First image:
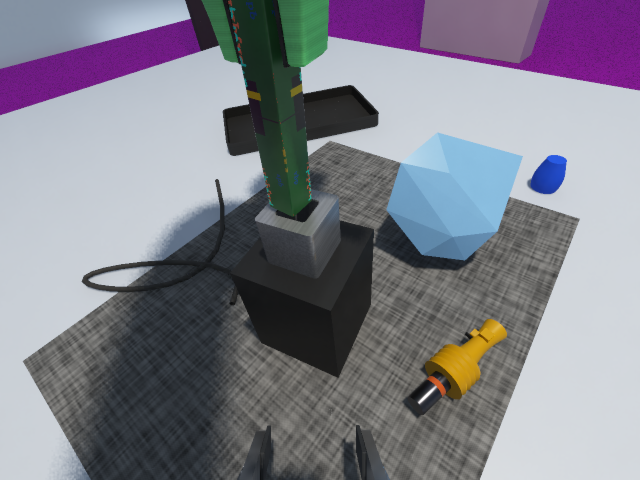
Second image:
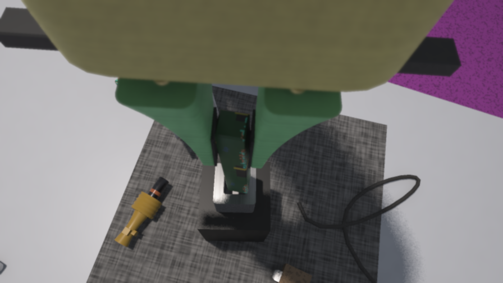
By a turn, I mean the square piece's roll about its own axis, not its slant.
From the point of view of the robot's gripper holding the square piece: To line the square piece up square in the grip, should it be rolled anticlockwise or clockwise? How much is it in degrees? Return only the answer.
8° anticlockwise
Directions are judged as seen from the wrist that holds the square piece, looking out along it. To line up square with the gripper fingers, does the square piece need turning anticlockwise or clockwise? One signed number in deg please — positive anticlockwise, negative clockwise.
8
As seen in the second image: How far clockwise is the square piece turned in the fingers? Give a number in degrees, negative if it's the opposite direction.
8
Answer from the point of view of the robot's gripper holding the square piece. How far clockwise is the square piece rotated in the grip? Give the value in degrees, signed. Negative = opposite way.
8
